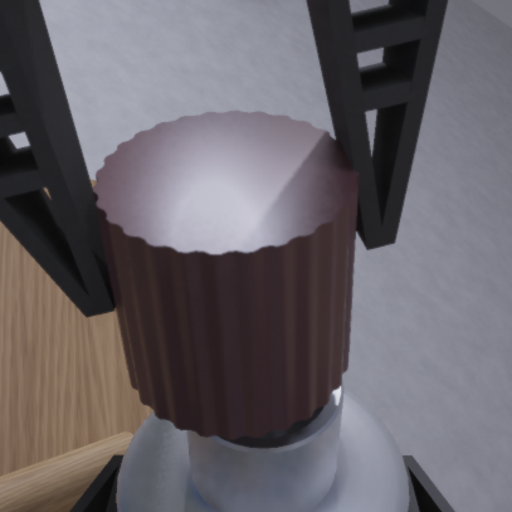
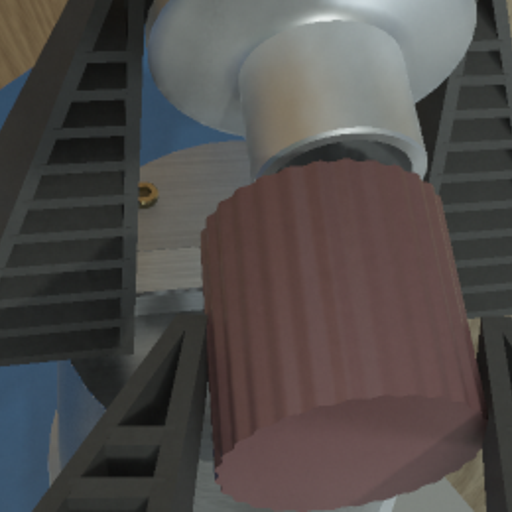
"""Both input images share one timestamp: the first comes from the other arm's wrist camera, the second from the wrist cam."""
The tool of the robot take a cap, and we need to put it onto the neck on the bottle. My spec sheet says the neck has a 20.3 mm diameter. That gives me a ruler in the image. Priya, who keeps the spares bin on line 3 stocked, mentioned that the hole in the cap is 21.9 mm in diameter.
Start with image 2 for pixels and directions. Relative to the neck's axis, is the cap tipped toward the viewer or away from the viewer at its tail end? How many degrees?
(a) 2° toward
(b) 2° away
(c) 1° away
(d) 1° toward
a
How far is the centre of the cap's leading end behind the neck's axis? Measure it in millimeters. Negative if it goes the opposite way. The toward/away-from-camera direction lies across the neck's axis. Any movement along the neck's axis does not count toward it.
-1
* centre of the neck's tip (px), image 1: (263, 383)
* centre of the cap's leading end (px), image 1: (238, 349)
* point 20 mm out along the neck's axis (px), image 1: (264, 263)
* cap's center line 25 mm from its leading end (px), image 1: (226, 175)
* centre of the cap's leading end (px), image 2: (323, 229)
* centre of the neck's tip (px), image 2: (341, 181)
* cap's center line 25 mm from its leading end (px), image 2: (354, 453)
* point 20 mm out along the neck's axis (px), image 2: (372, 345)
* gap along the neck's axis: 6 mm
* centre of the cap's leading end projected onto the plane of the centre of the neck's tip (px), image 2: (315, 182)
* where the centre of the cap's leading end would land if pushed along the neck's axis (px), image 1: (239, 382)
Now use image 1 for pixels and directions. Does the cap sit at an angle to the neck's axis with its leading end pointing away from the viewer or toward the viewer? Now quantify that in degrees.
toward, 2°
